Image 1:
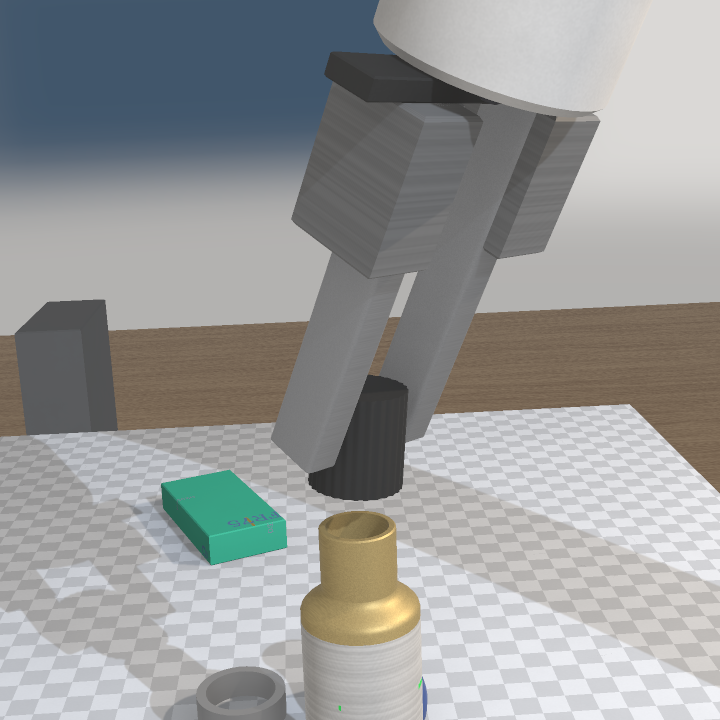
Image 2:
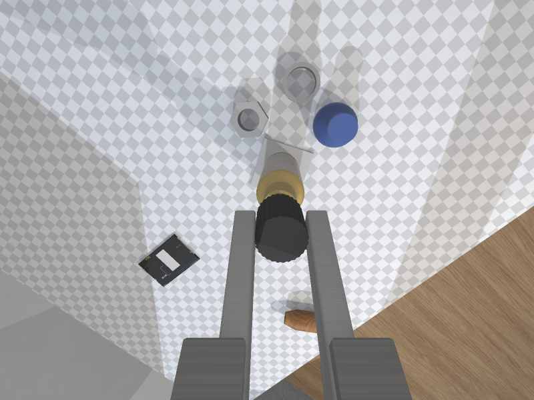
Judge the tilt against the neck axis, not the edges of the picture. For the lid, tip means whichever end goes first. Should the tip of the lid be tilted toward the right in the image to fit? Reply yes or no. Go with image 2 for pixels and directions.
yes
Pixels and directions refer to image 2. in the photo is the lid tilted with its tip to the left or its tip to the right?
left
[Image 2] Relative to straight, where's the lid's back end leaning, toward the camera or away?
It's leaning away from the camera.
